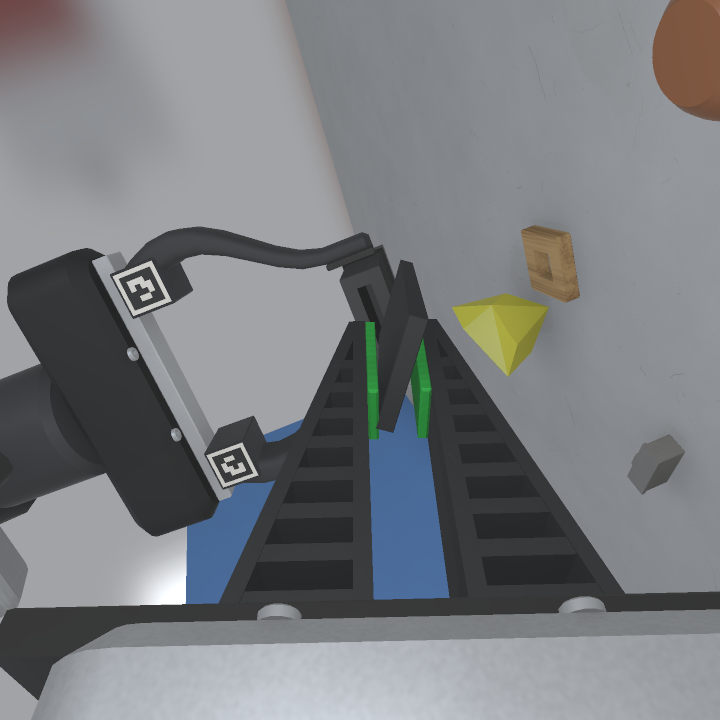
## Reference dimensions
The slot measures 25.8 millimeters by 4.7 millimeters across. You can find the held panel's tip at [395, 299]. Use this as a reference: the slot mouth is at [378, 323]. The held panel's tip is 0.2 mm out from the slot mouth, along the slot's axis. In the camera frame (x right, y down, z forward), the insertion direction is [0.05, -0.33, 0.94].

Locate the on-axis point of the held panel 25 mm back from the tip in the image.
[397, 319]
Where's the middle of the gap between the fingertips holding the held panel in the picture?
[392, 344]
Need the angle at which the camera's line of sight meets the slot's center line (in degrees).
15
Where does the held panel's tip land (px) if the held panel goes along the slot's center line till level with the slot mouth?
[395, 298]
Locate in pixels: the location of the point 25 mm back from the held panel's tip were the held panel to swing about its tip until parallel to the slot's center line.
[397, 319]
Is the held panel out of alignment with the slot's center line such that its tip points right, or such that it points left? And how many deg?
0 degrees
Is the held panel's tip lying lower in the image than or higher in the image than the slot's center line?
Higher
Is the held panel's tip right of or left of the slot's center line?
Right
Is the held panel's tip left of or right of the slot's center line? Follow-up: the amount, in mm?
5.5 mm right
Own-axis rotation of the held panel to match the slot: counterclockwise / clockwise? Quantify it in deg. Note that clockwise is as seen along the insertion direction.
36 degrees counterclockwise
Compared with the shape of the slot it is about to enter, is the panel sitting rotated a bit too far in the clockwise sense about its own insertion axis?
Yes
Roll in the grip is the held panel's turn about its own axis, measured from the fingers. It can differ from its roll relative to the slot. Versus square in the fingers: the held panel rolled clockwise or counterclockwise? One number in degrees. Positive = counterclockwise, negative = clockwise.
-16
